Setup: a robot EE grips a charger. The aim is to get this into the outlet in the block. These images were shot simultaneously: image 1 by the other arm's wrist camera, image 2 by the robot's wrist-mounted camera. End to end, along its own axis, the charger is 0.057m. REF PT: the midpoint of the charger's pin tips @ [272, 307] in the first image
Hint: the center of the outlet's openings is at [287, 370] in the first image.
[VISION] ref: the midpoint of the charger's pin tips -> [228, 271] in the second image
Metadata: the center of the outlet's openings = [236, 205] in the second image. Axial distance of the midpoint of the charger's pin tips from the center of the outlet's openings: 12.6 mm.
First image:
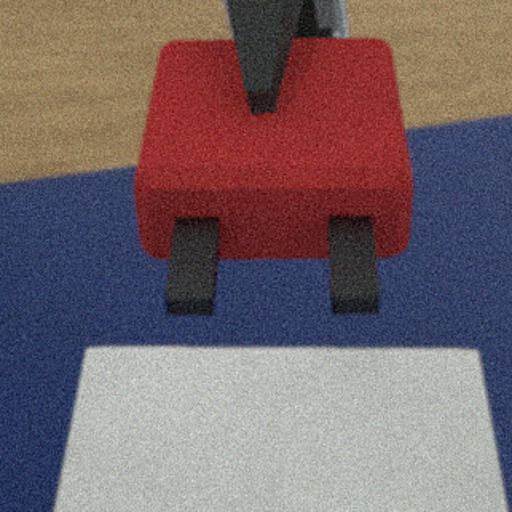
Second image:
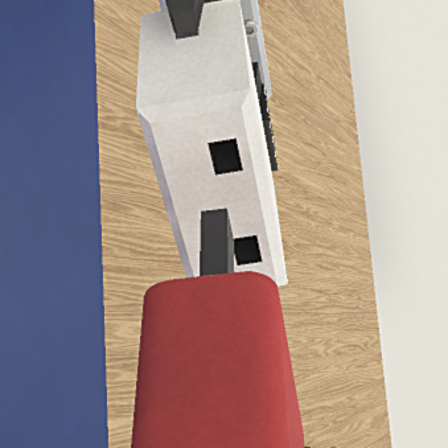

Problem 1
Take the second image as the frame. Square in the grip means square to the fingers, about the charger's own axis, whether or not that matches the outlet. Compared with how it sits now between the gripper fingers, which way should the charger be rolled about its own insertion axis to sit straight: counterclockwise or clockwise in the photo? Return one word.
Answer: clockwise
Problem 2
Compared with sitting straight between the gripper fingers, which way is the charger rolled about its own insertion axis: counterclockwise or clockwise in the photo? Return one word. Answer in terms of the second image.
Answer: counterclockwise
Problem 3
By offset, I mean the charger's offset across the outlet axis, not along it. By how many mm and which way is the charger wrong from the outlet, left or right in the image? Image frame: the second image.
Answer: 2.2 mm left
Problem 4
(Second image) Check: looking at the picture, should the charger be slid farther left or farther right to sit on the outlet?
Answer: Farther right
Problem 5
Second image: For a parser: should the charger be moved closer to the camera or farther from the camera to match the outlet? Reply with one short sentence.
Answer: It should be moved closer to the camera.
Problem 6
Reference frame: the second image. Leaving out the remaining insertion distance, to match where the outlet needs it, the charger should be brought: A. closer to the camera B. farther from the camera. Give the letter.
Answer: A
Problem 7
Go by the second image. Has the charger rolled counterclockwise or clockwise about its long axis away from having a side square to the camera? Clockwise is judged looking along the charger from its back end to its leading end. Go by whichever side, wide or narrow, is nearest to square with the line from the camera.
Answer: Counterclockwise
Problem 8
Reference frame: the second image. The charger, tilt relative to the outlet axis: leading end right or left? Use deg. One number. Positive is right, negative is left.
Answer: +2.3
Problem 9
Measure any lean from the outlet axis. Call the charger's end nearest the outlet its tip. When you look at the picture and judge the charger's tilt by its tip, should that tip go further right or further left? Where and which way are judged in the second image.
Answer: The tip should go further left.
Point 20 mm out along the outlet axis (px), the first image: [287, 254]
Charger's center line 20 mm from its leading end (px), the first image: [274, 210]
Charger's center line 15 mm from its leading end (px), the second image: [229, 348]
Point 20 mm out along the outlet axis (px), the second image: [244, 296]
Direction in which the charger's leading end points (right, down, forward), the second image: [0.00, -0.62, 0.78]
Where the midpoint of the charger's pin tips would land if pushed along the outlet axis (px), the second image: [224, 216]
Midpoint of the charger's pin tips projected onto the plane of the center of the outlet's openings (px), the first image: [271, 383]
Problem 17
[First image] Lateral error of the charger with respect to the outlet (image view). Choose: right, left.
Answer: Left
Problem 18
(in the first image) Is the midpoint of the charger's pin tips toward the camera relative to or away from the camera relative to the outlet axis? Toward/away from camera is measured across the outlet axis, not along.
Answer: Away
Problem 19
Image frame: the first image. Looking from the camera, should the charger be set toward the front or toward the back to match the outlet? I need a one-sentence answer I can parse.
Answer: It should be set toward the front.
